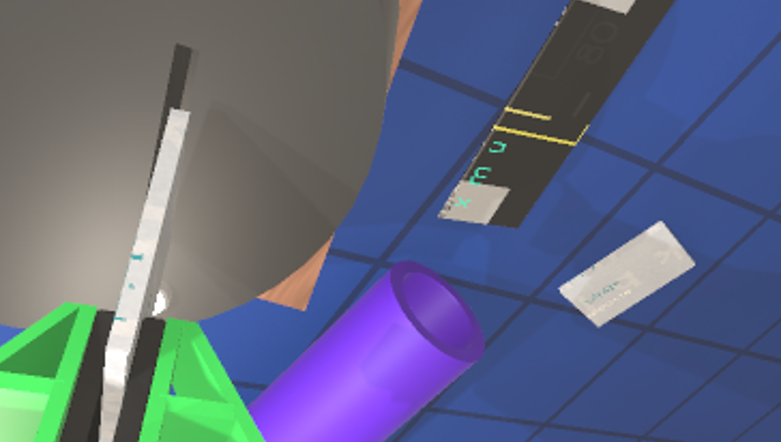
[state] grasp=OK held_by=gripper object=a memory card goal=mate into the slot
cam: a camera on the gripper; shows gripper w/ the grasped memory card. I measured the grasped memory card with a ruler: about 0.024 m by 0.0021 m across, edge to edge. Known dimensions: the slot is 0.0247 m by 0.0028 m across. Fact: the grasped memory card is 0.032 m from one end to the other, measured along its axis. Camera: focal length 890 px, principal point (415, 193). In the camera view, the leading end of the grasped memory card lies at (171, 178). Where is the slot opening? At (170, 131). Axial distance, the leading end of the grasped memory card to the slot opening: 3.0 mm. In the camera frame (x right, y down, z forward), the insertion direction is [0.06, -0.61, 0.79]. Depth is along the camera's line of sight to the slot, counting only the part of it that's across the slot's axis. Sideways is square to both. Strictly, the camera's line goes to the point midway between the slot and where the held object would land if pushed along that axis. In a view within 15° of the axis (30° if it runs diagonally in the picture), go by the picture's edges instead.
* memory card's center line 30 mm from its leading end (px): (116, 397)
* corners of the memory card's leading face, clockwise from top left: (171, 107), (190, 111), (171, 239), (155, 236)
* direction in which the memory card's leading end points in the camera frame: [0.00, -0.74, 0.67]
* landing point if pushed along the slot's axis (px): (177, 164)
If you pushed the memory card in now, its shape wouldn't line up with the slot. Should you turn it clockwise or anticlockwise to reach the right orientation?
Turn it clockwise.
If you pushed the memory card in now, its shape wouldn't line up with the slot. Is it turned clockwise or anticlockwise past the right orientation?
It's turned anticlockwise past it.
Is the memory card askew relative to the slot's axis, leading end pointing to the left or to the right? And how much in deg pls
left, 8 degrees
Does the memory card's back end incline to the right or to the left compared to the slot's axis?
right
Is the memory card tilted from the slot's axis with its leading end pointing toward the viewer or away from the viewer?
toward
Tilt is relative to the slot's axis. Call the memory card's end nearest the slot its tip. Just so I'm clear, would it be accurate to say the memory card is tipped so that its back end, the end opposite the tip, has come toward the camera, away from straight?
No
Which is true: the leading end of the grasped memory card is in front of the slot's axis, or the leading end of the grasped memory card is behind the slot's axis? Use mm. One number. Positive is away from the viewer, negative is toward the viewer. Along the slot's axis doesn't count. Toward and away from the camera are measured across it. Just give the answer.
4.3
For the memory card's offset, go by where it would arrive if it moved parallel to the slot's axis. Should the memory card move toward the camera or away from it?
toward
